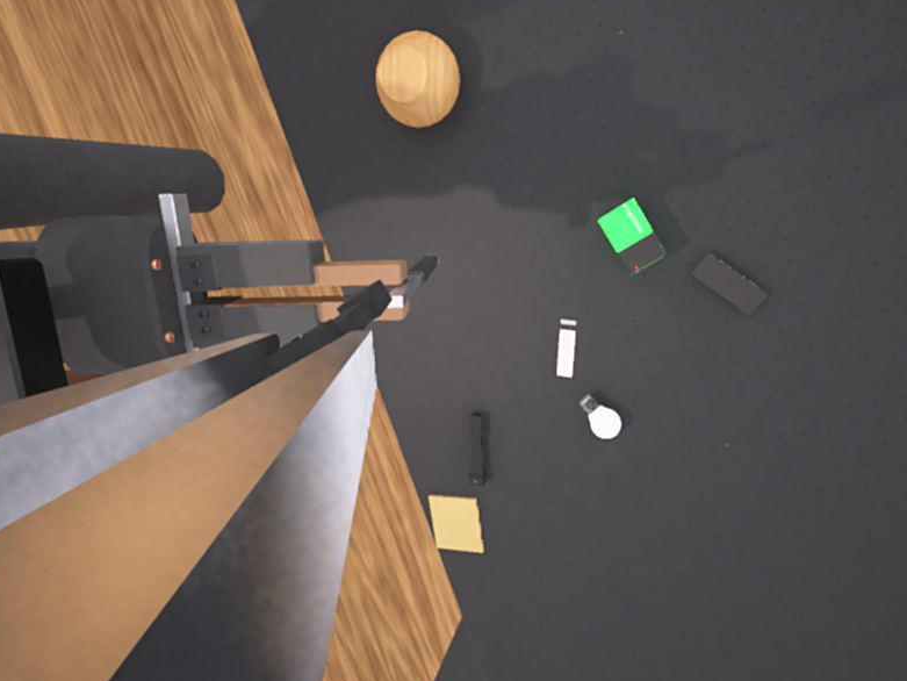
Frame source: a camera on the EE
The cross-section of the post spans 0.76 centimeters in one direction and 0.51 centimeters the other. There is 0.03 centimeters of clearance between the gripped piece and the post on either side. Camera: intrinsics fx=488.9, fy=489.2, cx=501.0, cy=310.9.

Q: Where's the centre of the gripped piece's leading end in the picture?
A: (373, 297)
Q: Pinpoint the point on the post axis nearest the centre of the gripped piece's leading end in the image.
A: (381, 315)
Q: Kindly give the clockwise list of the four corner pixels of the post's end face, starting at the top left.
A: (385, 298), (400, 298), (400, 306), (386, 307)
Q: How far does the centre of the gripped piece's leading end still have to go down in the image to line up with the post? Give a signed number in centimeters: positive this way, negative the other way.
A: 0.74
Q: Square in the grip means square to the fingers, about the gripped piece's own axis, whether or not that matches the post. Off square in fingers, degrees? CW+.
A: -28°
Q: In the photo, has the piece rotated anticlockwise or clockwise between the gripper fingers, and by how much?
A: It has rotated 28° anticlockwise between the fingers.
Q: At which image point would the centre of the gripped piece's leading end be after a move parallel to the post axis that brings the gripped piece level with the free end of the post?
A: (386, 285)
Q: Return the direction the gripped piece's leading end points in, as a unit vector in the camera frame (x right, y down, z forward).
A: [-0.06, -0.23, 0.97]
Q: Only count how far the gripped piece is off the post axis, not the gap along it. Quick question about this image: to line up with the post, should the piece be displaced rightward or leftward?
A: It should be displaced rightward.
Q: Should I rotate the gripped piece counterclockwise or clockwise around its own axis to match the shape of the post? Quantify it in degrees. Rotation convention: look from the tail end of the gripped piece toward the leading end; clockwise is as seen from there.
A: clockwise, 28°
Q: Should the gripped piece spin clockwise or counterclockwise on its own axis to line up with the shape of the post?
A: clockwise
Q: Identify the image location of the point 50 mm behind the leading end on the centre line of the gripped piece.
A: (339, 331)
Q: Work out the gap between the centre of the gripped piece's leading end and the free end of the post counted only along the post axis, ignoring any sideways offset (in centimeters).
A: 2.38 cm
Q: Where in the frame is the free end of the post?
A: (393, 302)
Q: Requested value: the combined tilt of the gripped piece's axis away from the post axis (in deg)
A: 2°
